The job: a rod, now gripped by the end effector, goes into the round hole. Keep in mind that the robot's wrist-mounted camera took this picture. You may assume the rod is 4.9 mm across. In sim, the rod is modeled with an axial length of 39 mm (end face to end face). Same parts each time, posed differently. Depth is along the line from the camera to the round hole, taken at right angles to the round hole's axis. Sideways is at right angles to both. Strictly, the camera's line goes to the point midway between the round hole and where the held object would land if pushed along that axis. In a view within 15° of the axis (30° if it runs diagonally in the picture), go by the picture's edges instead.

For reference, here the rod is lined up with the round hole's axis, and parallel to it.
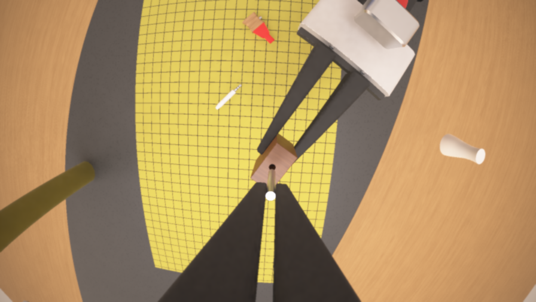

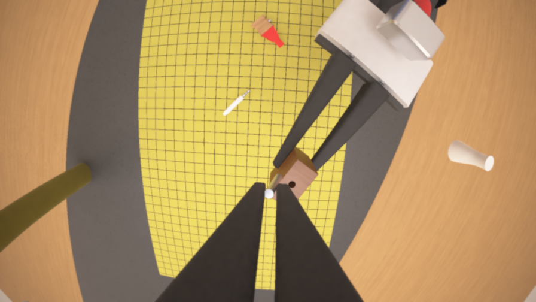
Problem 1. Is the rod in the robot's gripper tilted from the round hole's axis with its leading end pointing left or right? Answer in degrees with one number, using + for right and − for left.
7

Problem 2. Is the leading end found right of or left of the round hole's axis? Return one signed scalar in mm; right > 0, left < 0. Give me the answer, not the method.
-8.5

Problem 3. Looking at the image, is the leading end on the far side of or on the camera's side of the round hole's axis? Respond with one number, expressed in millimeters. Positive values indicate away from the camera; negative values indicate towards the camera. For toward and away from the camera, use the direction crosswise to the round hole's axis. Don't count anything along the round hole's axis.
-6.7
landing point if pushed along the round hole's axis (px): [278, 176]
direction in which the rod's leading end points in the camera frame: [0.16, -0.09, 0.98]

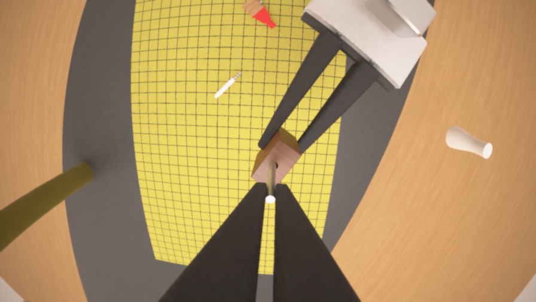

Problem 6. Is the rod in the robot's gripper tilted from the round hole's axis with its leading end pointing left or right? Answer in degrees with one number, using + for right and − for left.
0

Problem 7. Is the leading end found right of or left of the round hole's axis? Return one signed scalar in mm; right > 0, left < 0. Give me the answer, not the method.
-1.3

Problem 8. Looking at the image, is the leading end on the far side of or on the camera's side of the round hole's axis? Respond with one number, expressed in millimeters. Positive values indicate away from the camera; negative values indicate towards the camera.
-0.7
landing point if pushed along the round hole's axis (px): [272, 164]
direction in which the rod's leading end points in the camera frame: [0.03, -0.39, 0.92]

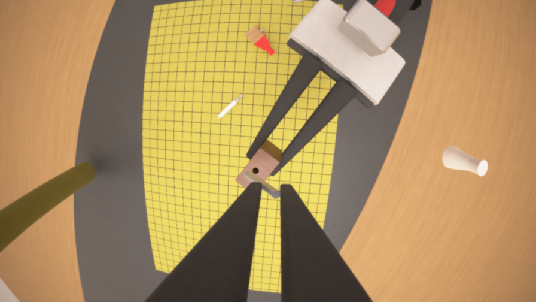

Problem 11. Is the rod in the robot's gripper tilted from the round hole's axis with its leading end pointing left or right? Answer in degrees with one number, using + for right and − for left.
-32

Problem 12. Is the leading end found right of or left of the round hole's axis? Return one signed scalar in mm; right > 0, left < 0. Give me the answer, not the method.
-1.4

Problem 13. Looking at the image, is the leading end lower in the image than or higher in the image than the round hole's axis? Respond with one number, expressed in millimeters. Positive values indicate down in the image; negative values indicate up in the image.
-3.4
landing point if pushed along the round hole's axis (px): [253, 166]
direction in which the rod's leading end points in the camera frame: [-0.46, -0.17, 0.87]

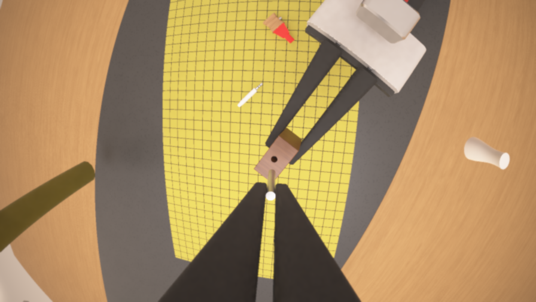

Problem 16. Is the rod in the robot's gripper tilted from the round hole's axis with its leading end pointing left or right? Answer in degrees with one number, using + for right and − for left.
-8

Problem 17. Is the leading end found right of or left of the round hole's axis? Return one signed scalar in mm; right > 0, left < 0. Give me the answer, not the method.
3.6

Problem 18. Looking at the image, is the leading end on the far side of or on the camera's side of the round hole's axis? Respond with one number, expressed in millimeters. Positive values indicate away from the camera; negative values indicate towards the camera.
2.5
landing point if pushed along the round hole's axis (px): [276, 164]
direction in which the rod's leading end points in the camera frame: [0.02, -0.20, 0.98]
